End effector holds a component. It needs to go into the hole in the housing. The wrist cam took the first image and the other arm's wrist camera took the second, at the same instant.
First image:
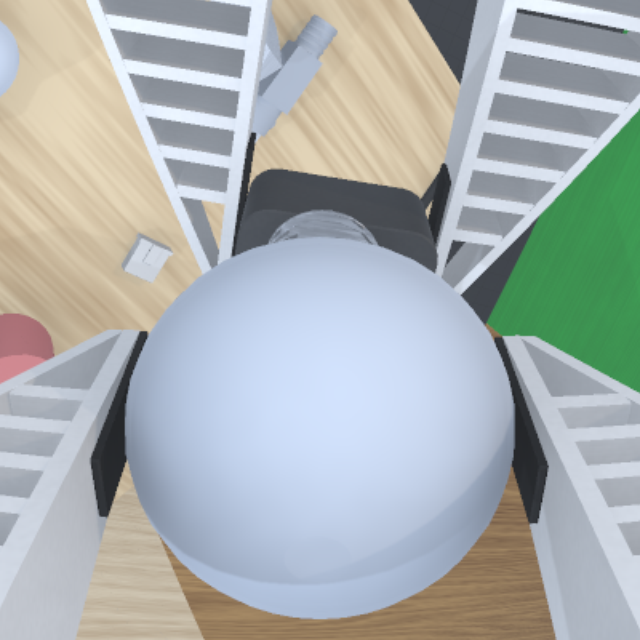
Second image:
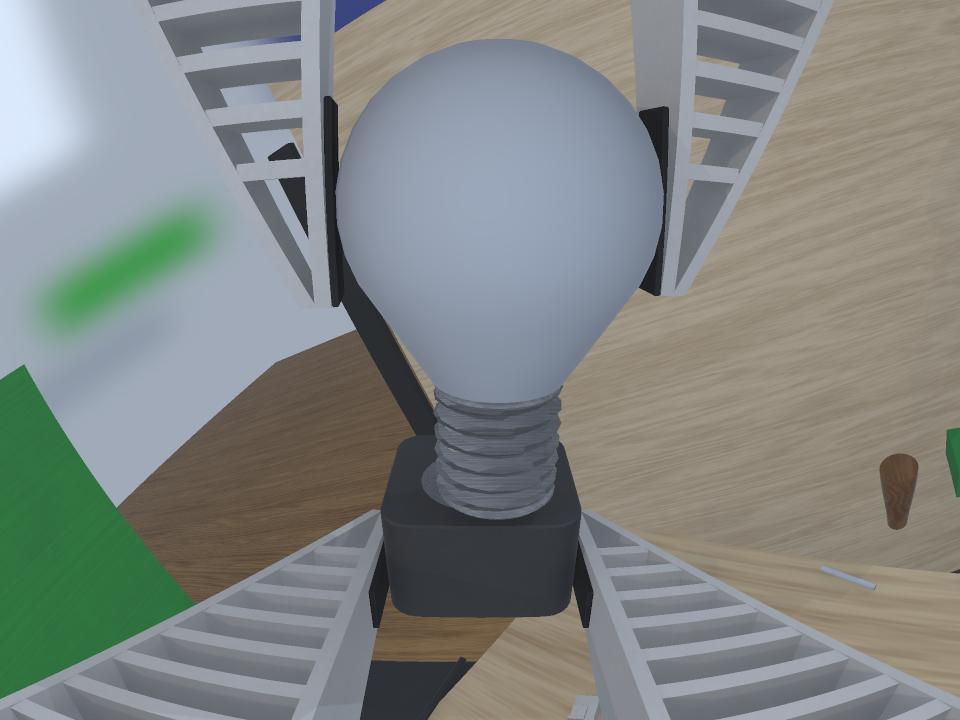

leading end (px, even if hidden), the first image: [322, 262]
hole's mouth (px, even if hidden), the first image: [332, 300]
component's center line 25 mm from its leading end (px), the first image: [320, 355]
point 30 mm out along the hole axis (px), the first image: [333, 418]
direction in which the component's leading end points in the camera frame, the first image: [0.00, -0.25, 0.97]
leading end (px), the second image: [496, 487]
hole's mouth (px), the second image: [477, 478]
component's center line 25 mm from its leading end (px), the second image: [498, 315]
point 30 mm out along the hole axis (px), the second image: [477, 287]
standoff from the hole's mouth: 3 mm
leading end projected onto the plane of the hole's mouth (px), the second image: [496, 504]
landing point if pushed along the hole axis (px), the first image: [322, 254]
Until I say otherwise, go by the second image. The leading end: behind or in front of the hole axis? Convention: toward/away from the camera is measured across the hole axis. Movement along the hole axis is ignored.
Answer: in front
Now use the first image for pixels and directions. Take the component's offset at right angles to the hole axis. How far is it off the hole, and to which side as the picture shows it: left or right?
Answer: 1 mm to the left
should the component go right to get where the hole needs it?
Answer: yes
